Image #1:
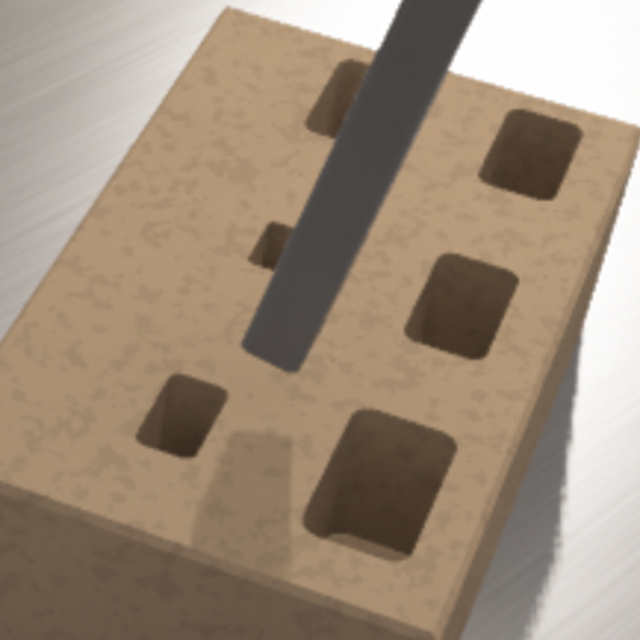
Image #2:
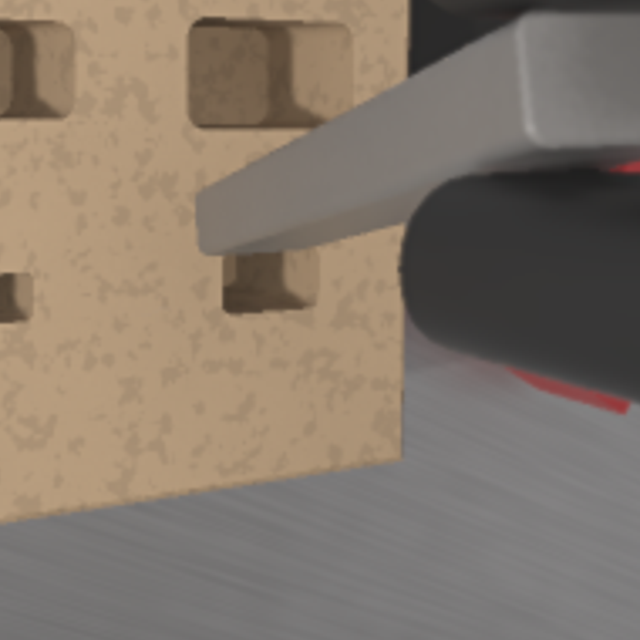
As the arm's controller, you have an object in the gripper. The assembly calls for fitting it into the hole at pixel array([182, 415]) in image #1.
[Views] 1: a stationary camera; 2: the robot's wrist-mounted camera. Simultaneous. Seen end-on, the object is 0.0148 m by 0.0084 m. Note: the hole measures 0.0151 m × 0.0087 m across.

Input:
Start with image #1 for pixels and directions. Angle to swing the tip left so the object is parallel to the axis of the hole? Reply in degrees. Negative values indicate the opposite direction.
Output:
-14
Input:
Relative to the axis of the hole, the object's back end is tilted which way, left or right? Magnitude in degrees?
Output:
14° right
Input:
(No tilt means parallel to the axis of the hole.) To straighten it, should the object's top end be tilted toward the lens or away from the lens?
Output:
Toward the lens, 10 degrees.
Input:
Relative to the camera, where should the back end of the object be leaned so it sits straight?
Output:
Toward the camera
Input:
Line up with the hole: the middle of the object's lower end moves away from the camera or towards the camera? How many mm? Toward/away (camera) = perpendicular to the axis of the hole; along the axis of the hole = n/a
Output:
6.1 mm towards
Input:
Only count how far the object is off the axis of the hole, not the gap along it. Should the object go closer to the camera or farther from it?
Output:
Closer
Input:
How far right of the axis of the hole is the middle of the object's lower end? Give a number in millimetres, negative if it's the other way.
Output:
+11.2
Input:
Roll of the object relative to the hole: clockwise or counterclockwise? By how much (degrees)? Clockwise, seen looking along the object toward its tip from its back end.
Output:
1° counterclockwise
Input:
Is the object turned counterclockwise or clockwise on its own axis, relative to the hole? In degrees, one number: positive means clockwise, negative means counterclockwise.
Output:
-1
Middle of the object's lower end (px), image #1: [280, 338]
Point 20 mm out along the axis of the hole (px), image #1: [198, 303]
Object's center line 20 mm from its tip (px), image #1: [340, 214]
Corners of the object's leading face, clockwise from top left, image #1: [266, 300], [323, 328], [295, 378], [236, 349]
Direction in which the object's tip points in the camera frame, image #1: [-0.31, 0.74, 0.60]
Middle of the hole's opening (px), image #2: [271, 279]
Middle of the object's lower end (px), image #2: [252, 219]
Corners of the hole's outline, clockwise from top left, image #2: [222, 250], [319, 245], [318, 307], [221, 315]
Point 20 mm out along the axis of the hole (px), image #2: [349, 299]
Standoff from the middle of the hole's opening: 10.8 mm
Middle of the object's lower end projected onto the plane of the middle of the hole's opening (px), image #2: [214, 212]
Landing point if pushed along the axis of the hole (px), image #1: [270, 397]
